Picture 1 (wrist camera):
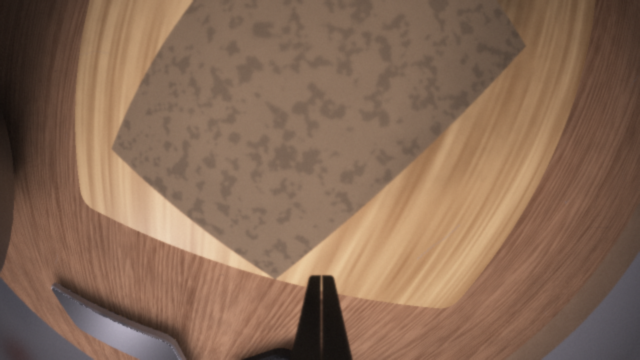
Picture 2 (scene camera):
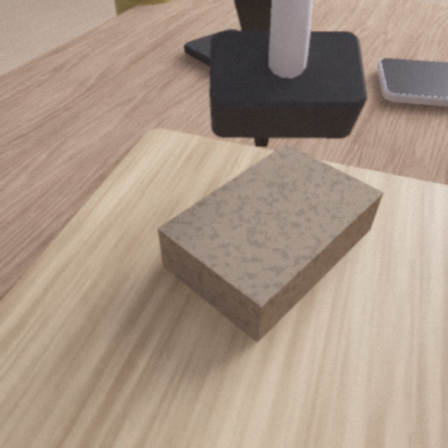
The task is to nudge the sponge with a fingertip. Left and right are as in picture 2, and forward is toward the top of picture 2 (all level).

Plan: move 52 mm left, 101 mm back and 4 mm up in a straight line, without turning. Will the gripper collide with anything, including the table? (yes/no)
yes
